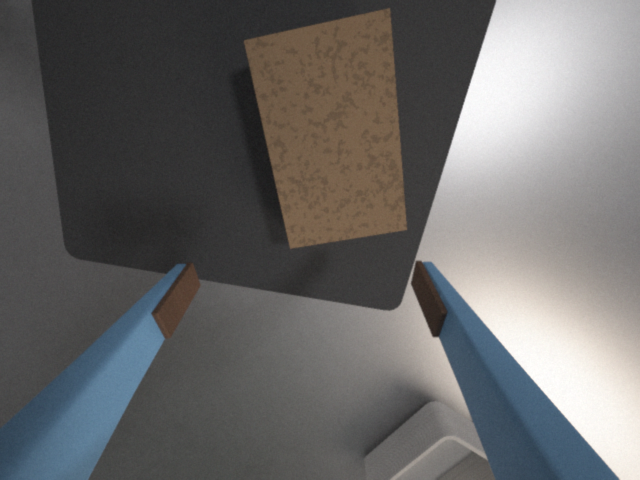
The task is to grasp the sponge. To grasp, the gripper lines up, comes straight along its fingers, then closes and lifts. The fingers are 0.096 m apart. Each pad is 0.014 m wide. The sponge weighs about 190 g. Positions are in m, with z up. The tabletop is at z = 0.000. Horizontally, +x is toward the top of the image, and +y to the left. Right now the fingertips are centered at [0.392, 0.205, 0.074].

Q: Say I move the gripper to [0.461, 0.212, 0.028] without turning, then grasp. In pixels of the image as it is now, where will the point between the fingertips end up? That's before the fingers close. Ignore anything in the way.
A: [295, 118]

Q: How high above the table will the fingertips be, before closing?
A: 0.028 m

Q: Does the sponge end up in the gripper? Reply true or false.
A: false

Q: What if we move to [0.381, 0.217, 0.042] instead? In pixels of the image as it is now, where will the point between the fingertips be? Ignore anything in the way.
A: [288, 267]

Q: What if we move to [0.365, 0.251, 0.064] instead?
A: [218, 311]
